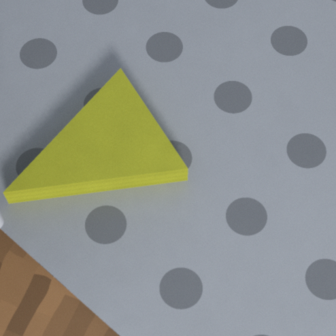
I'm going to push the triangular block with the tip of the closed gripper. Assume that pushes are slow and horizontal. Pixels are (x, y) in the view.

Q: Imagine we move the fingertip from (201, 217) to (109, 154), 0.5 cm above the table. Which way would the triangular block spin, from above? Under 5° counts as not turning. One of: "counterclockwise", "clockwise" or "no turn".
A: counterclockwise
